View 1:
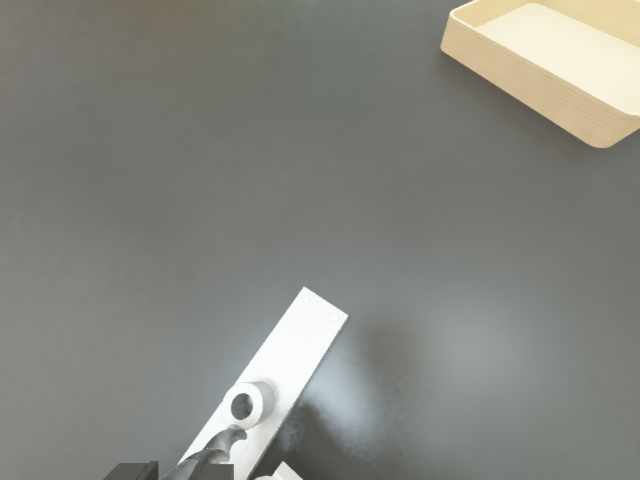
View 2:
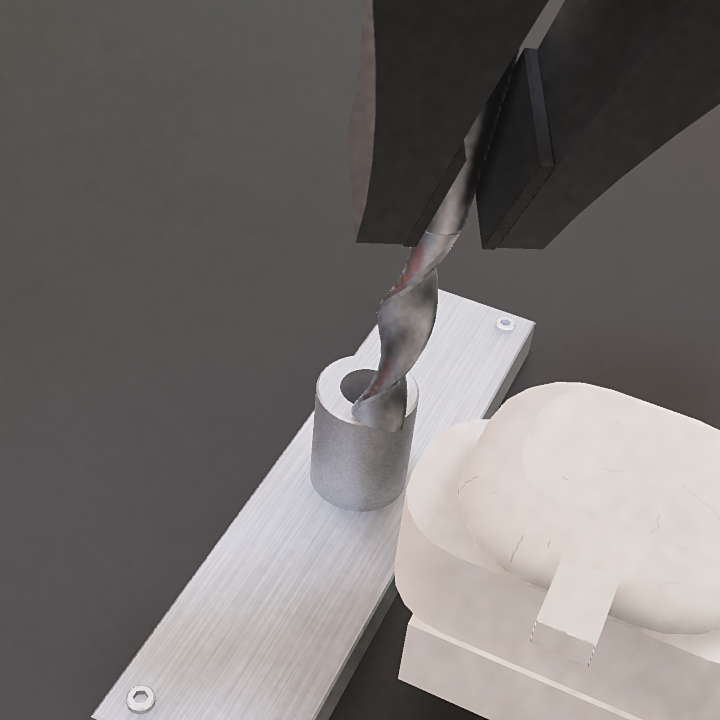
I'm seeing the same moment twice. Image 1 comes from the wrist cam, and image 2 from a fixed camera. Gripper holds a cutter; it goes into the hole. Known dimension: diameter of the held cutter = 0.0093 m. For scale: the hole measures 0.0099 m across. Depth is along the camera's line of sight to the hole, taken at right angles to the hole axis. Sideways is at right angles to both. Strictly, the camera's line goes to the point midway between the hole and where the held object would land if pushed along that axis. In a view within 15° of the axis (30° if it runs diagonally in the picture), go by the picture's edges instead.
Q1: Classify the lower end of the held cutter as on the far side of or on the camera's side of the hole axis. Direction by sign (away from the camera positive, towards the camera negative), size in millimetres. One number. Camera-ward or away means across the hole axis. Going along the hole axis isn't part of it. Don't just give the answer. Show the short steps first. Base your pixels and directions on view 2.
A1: View 2: leading end at (376, 419), hole at (368, 388)
View 1: leading end at (237, 432), hole at (241, 406)
Let g be the gap along the axis, d the offset away from view 2's camera, and s the offset to the right in view 2
s ≈ 2.1 mm
In view 2 it looks -5.2 mm out along the axis: 0.73 g + 0.68 d = -5.2
In view 1 it looks 8.6 mm across the axis (down is positive): -0.87 d + 0.49 s = 8.6
Solving: g = 1.0 mm, d = -8.7 mm
So: -8.7
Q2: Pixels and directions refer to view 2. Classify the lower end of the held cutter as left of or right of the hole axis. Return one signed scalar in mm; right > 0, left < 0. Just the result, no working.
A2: 2.1
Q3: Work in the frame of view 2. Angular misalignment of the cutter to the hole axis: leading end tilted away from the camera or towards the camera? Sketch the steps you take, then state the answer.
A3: If it were straight, the cutter would be seen about 45° from end-on
It's seen about 43° from end-on
Its tail end leans 45 - 43 = 2° towards the camera, so its leading end points away from the camera
So: Away
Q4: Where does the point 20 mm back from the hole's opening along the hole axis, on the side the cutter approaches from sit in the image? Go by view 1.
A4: (222, 411)
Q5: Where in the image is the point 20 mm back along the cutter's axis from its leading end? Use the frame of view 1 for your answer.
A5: (221, 448)
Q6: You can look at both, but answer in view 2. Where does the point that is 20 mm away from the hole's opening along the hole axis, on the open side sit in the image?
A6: (378, 299)
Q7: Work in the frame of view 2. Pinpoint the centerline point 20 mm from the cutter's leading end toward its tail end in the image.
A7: (399, 336)
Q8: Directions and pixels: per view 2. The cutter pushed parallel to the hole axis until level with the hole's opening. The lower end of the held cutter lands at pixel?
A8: (375, 423)
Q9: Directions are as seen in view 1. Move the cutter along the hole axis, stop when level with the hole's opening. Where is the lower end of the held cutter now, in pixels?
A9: (238, 431)
